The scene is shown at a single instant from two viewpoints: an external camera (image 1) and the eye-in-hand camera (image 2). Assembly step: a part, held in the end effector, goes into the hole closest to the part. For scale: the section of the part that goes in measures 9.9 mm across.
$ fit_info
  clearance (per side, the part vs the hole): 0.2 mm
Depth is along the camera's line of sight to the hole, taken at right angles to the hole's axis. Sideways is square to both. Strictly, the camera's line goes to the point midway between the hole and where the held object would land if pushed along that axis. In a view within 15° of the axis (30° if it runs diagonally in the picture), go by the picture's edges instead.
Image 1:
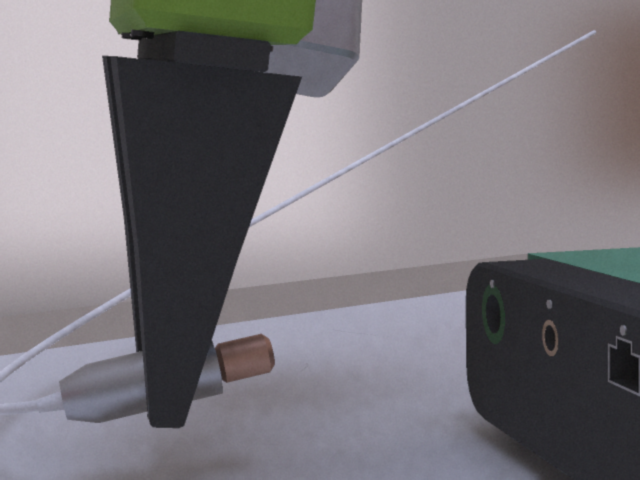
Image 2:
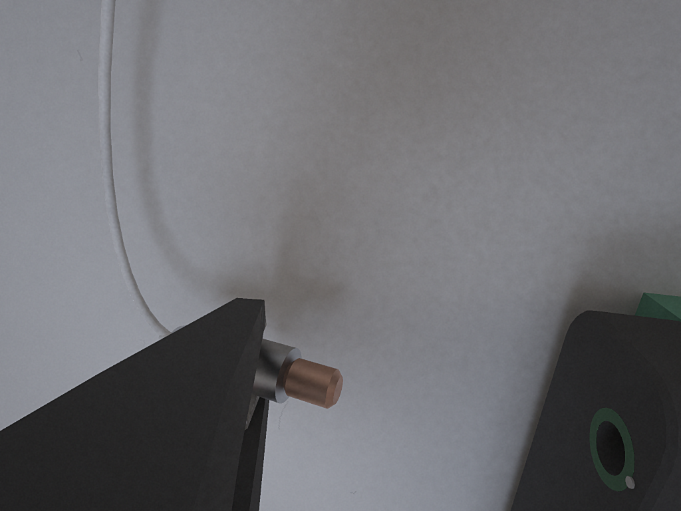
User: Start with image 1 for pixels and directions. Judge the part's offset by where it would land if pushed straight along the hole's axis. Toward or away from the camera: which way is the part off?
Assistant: Toward the camera
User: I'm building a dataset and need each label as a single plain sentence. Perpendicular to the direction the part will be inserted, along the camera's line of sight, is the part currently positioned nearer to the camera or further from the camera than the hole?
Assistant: It is positioned nearer to the camera.
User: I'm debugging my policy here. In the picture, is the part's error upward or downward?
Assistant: Downward
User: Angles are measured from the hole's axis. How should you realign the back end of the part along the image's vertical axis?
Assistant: Tilt it up
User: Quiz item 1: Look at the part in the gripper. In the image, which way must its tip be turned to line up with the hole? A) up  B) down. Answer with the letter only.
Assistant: B
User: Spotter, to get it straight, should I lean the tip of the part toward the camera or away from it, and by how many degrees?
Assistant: Away from the camera, 2°
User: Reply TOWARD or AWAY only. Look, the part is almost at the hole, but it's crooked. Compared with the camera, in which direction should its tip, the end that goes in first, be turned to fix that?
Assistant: AWAY
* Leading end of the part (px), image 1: (271, 351)
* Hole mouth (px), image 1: (493, 314)
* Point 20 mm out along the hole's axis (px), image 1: (420, 318)
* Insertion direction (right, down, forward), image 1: [0.97, -0.05, 0.23]
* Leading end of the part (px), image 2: (338, 390)
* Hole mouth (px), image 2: (609, 447)
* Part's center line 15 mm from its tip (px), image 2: (286, 374)
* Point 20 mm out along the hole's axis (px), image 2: (509, 429)
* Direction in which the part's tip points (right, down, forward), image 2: [0.94, 0.17, -0.31]
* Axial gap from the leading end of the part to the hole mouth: 59.5 mm
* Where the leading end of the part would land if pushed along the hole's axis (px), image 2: (594, 435)
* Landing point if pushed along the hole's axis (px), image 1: (496, 335)
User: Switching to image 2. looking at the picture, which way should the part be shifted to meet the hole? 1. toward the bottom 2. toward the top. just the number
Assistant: 1
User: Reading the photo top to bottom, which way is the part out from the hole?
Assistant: Toward the top
